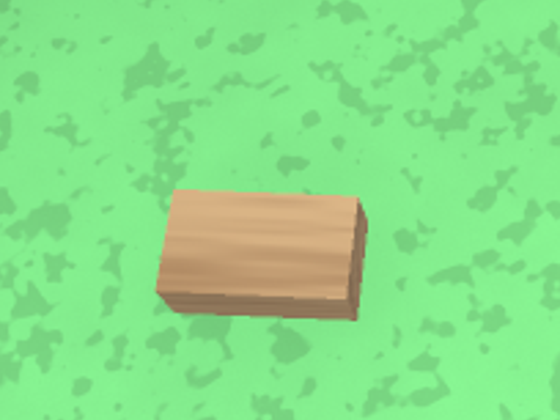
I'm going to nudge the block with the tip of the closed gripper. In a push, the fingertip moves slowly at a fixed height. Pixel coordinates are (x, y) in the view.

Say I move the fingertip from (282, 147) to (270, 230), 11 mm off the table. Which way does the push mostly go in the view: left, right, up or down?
down

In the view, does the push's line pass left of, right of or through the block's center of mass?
Through it

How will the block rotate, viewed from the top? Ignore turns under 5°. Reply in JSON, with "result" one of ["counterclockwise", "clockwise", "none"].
{"result": "none"}
